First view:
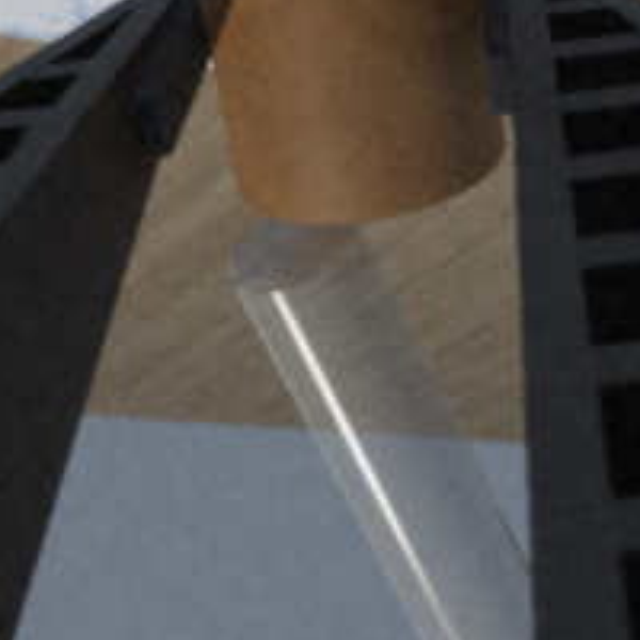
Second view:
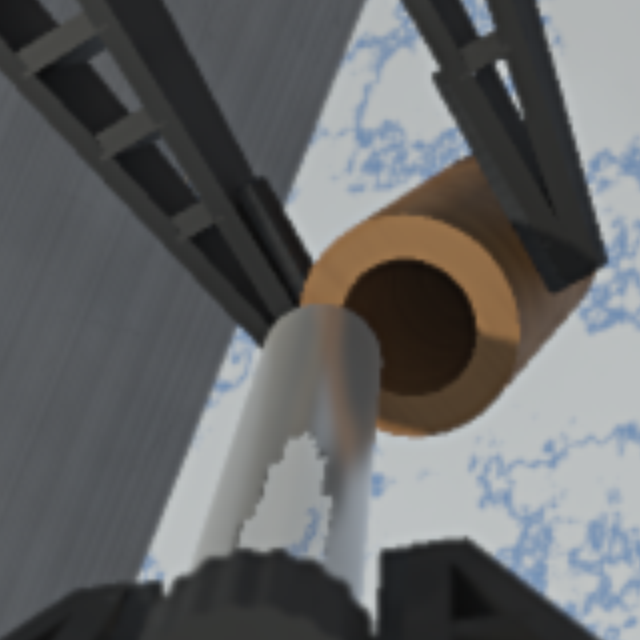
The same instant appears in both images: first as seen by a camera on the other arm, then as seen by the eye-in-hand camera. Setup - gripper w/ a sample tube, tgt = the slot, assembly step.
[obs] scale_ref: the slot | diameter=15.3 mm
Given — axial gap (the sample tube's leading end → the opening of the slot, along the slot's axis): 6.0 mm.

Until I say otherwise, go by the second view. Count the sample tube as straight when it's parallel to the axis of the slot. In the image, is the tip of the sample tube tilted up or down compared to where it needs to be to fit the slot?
down
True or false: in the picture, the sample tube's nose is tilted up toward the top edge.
False
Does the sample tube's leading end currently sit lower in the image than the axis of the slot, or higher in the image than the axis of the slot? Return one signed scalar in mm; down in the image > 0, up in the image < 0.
3
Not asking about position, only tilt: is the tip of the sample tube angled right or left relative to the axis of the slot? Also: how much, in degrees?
14.7 degrees left
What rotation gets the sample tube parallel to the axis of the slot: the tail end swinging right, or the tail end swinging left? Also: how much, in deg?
14.7 degrees left
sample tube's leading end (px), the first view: (290, 238)
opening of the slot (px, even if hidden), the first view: (371, 159)
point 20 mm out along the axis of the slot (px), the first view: (403, 353)
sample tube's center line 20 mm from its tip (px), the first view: (375, 405)
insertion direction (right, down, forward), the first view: [-0.14, -0.95, -0.29]
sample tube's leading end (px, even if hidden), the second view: (321, 360)
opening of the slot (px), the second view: (408, 327)
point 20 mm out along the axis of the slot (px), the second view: (356, 373)
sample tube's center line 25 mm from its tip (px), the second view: (310, 416)
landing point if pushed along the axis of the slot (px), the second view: (338, 347)
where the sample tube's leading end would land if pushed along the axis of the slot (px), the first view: (279, 179)
